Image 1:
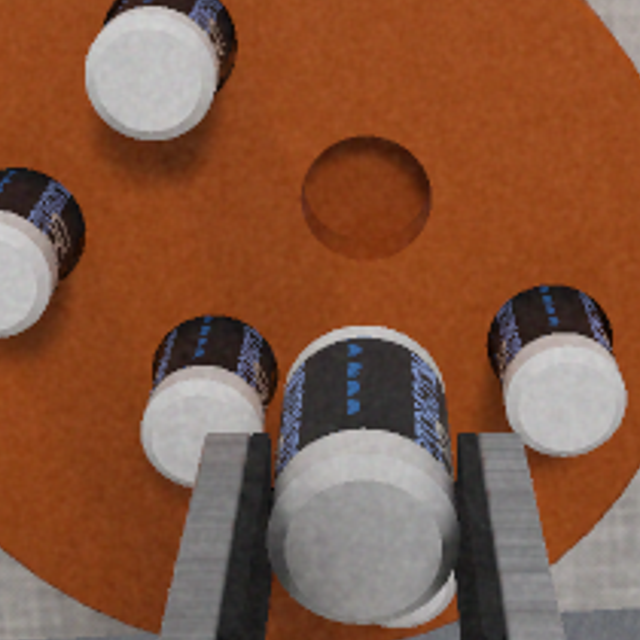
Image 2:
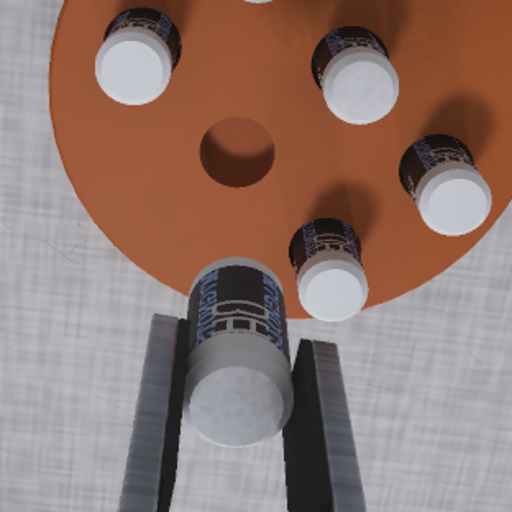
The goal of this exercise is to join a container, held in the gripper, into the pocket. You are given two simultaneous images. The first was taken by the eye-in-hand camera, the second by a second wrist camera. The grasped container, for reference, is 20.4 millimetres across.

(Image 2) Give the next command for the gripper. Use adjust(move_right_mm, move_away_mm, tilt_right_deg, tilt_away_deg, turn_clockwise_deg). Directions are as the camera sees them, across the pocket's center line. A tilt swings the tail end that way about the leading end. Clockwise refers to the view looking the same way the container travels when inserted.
adjust(0.2, -0.9, 0, 0, 0)
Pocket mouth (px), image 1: (366, 199)
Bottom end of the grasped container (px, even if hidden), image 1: (364, 393)
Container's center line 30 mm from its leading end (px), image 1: (363, 507)
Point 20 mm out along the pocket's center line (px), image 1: (366, 235)
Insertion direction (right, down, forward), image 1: [-0.02, -0.33, 0.94]
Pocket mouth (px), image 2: (237, 152)
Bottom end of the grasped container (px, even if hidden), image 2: (236, 294)
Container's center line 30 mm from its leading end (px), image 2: (236, 376)
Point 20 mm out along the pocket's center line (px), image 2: (237, 177)
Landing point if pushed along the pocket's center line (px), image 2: (236, 155)
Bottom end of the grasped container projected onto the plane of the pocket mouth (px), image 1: (366, 194)

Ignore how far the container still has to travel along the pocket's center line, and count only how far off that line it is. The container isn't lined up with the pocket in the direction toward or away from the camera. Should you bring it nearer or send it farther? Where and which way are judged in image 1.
Farther
